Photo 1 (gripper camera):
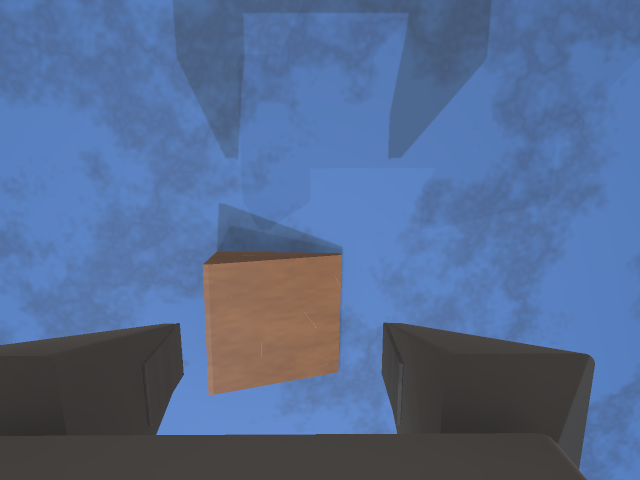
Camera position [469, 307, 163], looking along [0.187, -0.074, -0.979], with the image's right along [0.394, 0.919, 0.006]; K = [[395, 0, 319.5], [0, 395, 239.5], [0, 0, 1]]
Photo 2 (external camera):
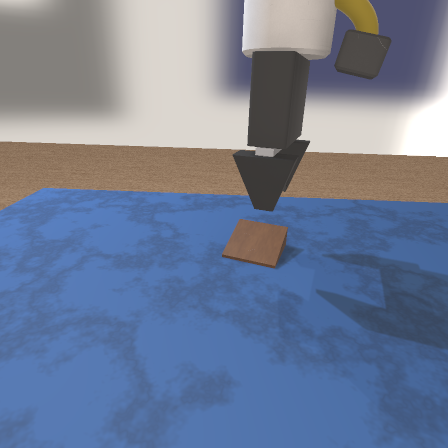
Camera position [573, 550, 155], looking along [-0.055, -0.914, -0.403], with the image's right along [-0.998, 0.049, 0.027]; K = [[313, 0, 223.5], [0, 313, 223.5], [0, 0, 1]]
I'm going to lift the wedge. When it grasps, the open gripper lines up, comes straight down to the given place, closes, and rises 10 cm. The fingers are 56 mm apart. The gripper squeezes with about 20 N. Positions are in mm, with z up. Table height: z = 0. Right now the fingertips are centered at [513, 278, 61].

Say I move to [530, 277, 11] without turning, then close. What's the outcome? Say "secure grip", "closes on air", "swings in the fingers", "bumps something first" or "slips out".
bumps something first
